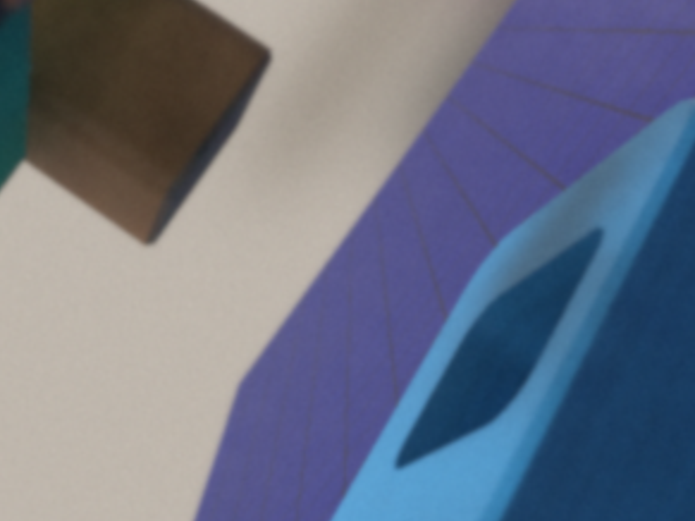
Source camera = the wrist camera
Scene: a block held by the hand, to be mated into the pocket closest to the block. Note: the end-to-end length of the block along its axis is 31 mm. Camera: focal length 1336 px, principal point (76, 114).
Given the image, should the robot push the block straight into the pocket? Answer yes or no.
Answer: No. Turn the block 11 degrees anticlockwise, as seen from its back end. Then push it straight in.
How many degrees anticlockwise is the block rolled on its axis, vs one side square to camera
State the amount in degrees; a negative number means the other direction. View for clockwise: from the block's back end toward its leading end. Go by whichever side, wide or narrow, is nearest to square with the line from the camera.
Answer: +17
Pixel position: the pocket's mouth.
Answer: (492, 353)
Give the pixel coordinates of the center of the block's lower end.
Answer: (209, 157)
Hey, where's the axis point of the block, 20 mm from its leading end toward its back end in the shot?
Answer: (36, 38)
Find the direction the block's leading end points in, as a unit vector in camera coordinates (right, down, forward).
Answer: [0.81, 0.56, -0.15]
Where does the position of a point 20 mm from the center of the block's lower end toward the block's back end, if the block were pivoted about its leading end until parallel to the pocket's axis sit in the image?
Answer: (36, 36)
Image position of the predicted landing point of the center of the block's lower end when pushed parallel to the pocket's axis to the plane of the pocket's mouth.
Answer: (492, 354)
